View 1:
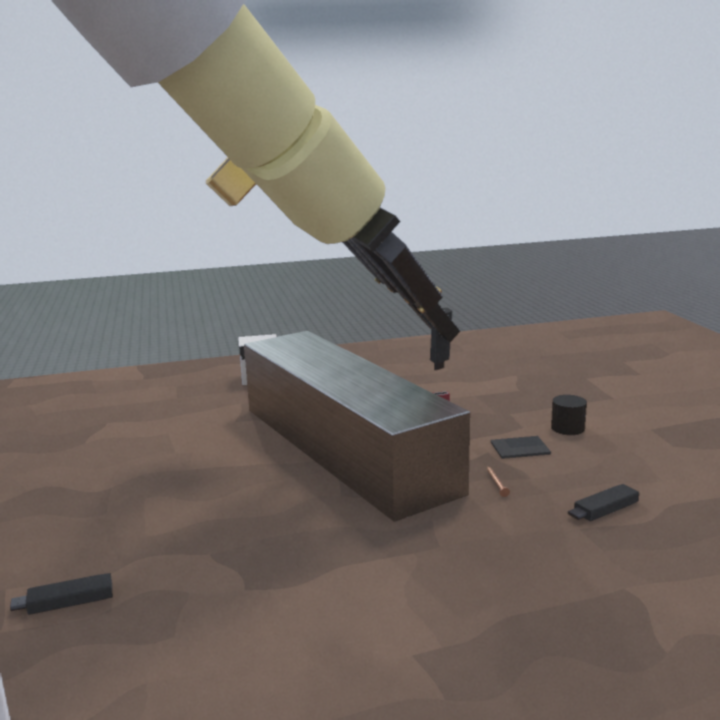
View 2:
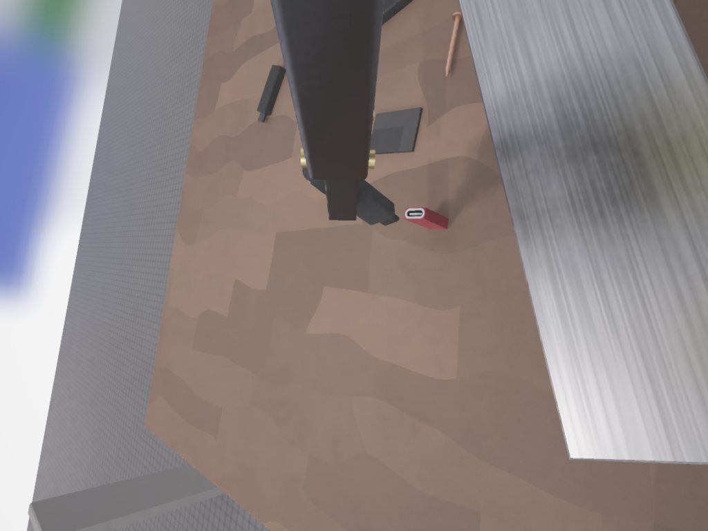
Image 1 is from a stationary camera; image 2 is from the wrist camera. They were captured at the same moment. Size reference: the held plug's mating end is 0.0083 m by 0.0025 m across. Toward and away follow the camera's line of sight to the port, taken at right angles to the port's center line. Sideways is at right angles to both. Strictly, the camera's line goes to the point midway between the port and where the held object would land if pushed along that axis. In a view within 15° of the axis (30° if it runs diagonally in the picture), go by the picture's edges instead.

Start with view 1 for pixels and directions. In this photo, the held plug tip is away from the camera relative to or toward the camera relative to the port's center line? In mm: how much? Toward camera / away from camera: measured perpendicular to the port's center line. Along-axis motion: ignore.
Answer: away, 7.1 mm
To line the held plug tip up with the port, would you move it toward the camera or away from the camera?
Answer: toward
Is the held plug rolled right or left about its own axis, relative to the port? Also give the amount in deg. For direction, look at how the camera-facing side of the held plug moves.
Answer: right, 19°
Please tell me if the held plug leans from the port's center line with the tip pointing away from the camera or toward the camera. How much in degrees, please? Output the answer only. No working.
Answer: away, 10°
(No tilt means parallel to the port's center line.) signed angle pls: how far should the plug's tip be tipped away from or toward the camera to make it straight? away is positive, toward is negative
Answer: -10°
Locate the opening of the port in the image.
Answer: (440, 393)
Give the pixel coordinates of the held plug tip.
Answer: (439, 368)
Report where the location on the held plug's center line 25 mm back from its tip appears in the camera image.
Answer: (440, 336)
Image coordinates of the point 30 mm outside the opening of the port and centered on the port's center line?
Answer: (441, 351)
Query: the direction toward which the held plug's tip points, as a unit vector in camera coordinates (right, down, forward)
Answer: [0.00, 0.87, 0.50]
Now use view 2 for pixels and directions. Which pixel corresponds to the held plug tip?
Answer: (391, 221)
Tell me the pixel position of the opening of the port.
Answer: (414, 213)
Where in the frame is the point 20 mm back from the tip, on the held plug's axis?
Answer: (363, 201)
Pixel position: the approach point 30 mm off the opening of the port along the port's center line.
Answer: (373, 195)
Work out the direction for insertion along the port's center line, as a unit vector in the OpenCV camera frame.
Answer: [0.66, 0.14, 0.74]
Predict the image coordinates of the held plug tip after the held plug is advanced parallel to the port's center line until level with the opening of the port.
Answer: (410, 228)
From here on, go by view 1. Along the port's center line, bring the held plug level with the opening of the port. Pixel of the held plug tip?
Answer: (439, 389)
